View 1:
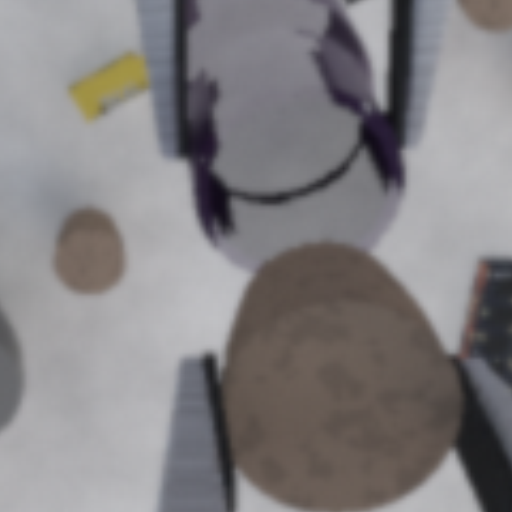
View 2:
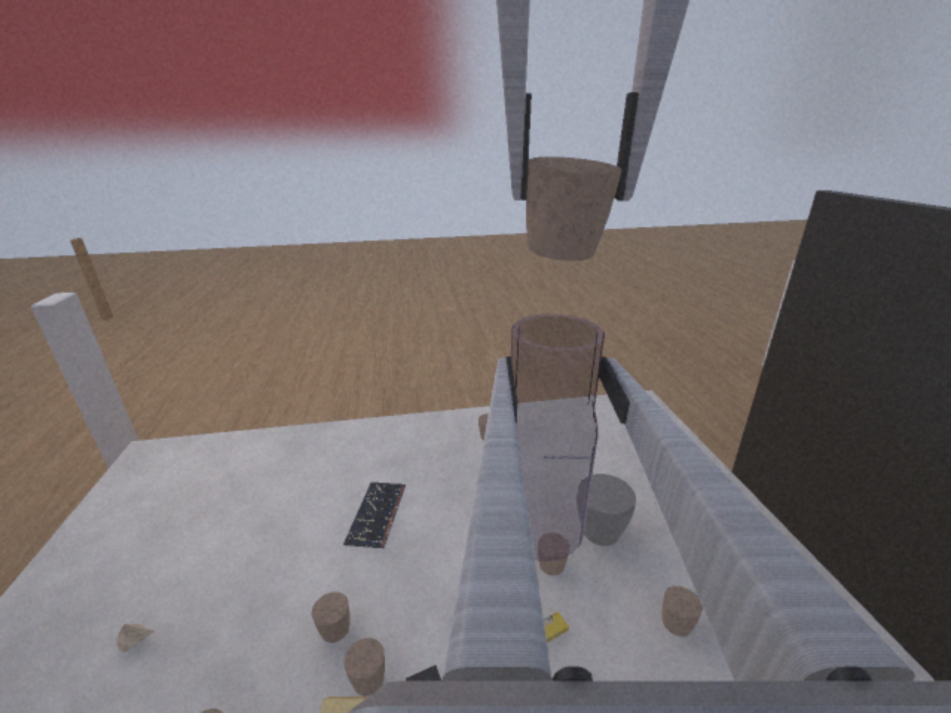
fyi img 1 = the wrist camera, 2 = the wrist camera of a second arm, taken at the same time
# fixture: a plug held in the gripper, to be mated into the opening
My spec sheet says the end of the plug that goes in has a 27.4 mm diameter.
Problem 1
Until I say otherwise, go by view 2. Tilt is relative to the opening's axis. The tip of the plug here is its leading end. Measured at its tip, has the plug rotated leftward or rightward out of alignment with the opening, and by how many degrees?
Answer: Leftward, 4.6°

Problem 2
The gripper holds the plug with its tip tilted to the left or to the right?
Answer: The tip is tilted to the left.

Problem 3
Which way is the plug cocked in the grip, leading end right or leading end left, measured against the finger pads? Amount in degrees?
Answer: 4.0° left

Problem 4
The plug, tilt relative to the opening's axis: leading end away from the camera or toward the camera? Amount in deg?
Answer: 4.3° away

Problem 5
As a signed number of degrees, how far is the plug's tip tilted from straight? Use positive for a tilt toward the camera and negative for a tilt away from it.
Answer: -4.3°

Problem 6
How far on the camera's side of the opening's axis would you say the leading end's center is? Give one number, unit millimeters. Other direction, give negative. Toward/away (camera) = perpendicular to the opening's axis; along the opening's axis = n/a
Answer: -8.2
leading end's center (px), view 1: (321, 320)
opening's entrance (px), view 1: (298, 187)
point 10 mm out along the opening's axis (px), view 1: (307, 214)
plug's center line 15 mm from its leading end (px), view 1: (330, 367)
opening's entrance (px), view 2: (557, 330)
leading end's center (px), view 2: (560, 249)
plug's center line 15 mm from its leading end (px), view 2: (567, 204)
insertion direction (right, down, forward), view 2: [0.00, 0.89, 0.45]
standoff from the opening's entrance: 26.9 mm
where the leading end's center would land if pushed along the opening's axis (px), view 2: (554, 321)
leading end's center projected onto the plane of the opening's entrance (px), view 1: (296, 236)

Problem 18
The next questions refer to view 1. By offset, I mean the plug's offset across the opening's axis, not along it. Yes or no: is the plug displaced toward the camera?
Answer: No

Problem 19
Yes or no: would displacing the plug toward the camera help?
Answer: Yes
